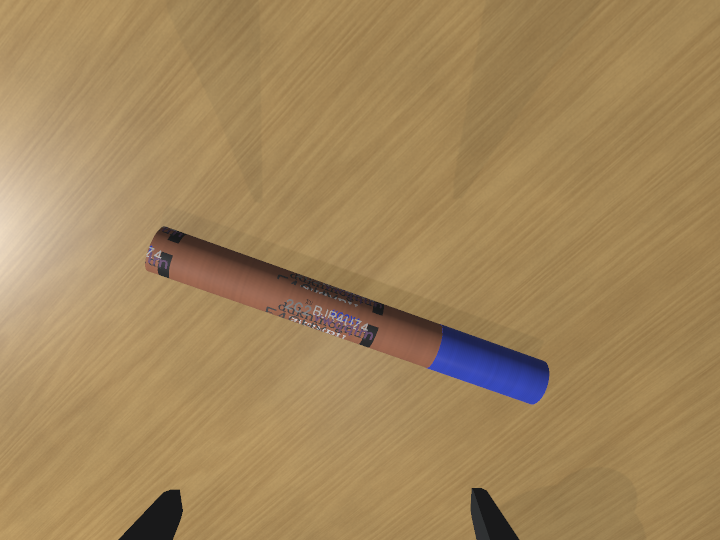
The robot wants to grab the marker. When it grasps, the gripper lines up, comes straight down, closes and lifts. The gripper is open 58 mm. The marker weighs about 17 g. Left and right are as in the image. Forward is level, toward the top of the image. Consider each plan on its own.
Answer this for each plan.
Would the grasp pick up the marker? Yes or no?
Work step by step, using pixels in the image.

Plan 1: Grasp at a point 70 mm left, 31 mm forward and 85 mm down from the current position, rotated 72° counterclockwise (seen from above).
Open fingertips: (126, 319) and (155, 163)
Their height above the table: 3 mm
Way in: clear.
Between the pads: nothing. They close 4 mm to the side of it.
Answer: No

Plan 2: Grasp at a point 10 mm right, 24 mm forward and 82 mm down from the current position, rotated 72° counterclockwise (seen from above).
Open fingertips: (348, 342) and (400, 187)
Their height above the table: 5 mm
Way in: clear.
The fingers overlap it by 11 mm from their tips.
Width at the pads: 15 mm
Once gripped, the pads press on it head-on.
Weight: about 17 g
Center of mass: (354, 318), 1 mm horizontally from the middle of where it's gripped
The pads can hold that.
Answer: Yes

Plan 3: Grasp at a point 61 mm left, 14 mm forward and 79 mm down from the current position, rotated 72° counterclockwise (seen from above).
Open fingertips: (151, 368) and (183, 217)
Their height above the table: 8 mm
Way in: clear.
The fingers overlap it by 8 mm from their tips.
Width at the pads: 16 mm
Once gripped, the pads press on it about 5° from head-on.
Weight: about 17 g
Center of mass: (354, 318), 64 mm horizontally from the middle of where it's gripped
The pads can hold that.
Answer: Yes

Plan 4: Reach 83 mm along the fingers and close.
Open fingertips: (264, 331) and (425, 329)
Their height above the table: 4 mm
Way in: a finger hits the marker at (429, 351).
Answer: No

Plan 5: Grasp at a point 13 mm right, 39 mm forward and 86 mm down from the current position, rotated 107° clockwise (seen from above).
Open fingertips: (358, 298) and (407, 137)
Their height above the table: 1 mm
Way in: a finger hits the marker at (348, 316).
Answer: No
